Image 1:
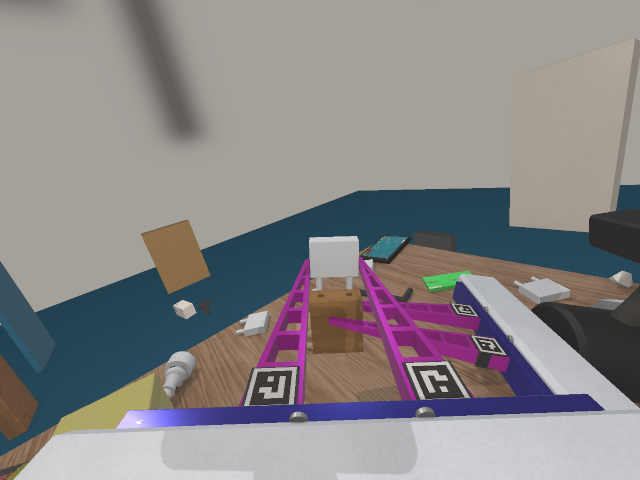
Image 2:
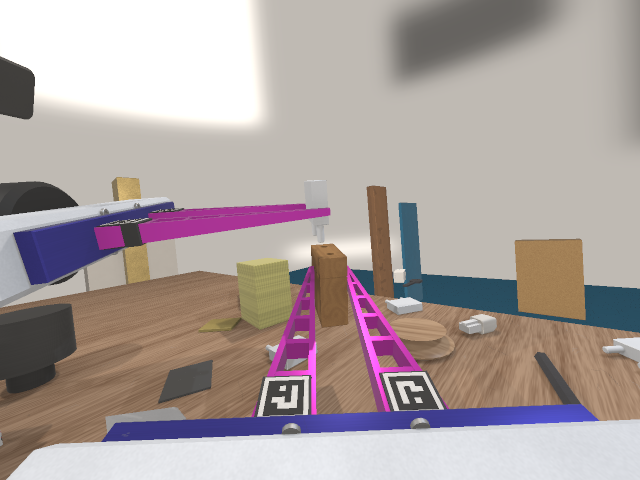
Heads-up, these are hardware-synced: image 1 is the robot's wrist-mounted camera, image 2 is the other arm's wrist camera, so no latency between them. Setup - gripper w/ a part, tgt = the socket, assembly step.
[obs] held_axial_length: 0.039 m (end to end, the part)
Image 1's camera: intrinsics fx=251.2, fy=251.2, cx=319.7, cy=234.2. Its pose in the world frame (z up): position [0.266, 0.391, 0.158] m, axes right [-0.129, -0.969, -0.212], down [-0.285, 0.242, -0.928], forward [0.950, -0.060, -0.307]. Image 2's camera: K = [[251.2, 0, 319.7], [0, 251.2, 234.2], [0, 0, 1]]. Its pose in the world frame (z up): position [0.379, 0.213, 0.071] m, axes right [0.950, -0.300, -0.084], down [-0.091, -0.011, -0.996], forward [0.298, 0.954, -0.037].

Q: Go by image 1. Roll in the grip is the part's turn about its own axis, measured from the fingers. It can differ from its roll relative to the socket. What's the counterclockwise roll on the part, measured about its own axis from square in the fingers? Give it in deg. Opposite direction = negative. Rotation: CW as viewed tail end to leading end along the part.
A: -1
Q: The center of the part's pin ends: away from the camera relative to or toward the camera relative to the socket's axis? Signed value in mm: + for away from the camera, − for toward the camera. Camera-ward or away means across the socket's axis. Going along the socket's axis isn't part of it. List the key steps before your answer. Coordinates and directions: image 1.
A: Image 1: leading end at (334,288), socket at (335,295)
Image 2: leading end at (318,238), socket at (327,250)
Let g be the gap along the axis, d the offset away from image 1's camera, and s the offset to the right in image 1
s ≈ -0.3 mm
In image 1 it looks 4.5 mm out along the axis: 0.86 g + 0.51 d = 4.5
In image 2 it looks -5.8 mm across the axis (right is positive): 0.98 d + 0.17 s = -5.8
Solving: g = 8.7 mm, d = -5.9 mm
Answer: -5.9
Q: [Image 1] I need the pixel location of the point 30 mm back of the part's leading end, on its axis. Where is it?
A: (333,251)
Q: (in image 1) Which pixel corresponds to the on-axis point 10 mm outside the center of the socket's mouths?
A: (334,283)
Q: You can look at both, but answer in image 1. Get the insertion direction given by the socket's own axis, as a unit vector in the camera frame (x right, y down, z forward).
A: [0.06, 0.95, 0.29]
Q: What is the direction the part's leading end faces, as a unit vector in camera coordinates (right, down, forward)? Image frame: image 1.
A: [0.03, 0.94, 0.33]
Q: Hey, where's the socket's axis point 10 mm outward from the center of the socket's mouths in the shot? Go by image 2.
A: (326,236)
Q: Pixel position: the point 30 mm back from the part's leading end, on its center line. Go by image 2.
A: (315,194)
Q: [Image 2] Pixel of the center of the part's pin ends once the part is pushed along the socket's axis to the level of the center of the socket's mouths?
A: (318,250)
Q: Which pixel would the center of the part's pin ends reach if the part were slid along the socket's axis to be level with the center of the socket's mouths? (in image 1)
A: (334,299)
